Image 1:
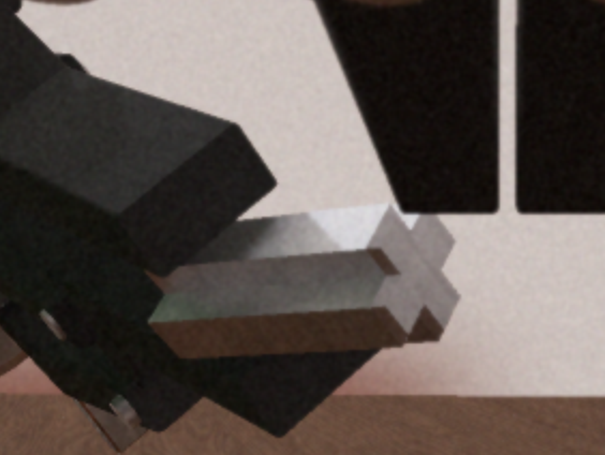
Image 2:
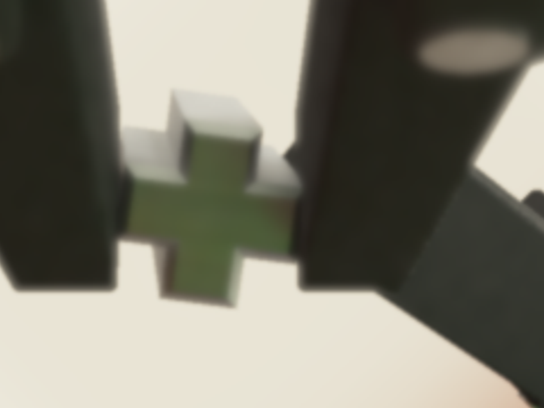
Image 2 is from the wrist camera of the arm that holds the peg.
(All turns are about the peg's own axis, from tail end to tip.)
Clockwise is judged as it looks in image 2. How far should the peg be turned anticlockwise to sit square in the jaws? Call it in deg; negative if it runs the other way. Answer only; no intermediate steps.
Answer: 8
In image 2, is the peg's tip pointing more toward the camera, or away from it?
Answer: away
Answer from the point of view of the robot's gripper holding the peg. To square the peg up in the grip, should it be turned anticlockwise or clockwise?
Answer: anticlockwise
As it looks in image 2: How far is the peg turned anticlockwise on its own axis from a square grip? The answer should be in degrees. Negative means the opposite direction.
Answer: -8
